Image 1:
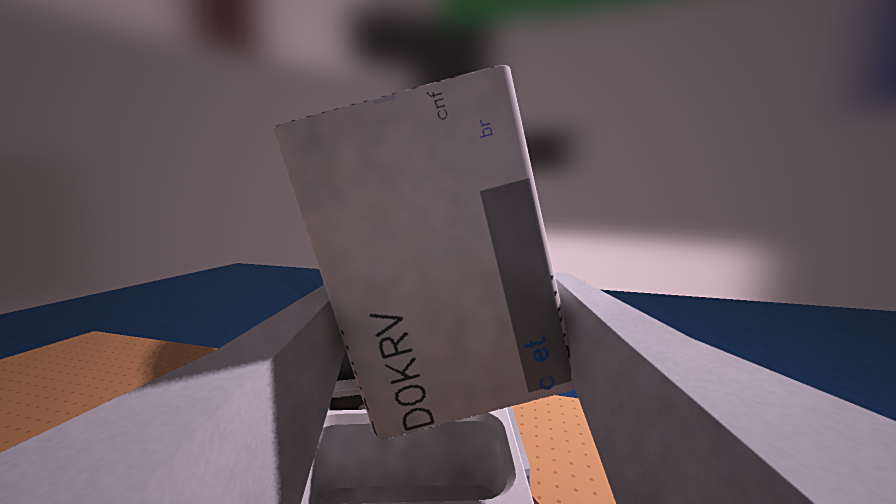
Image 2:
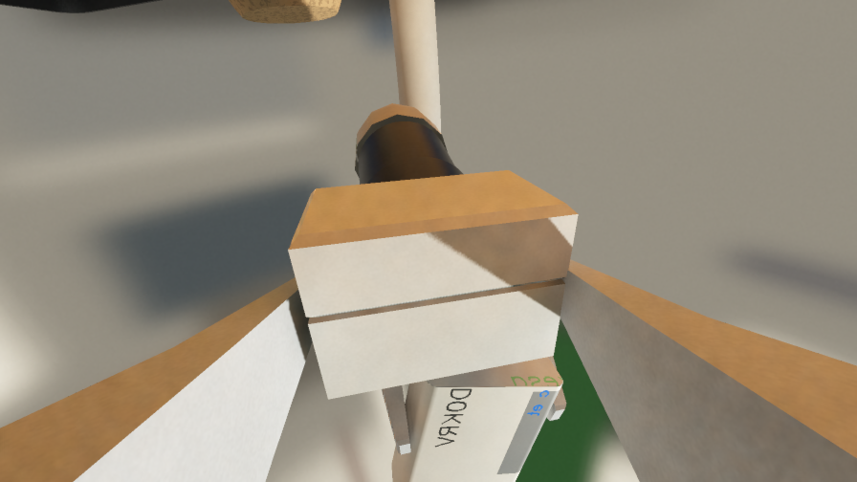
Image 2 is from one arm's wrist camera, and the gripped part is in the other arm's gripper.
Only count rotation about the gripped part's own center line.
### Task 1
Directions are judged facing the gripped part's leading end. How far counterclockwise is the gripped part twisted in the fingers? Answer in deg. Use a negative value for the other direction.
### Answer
-2
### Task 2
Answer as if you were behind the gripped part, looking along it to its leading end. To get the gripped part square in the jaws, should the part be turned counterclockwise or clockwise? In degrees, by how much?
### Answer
Clockwise, 2 degrees
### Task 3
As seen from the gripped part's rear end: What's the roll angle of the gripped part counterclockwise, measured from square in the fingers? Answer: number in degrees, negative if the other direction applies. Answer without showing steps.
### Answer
2
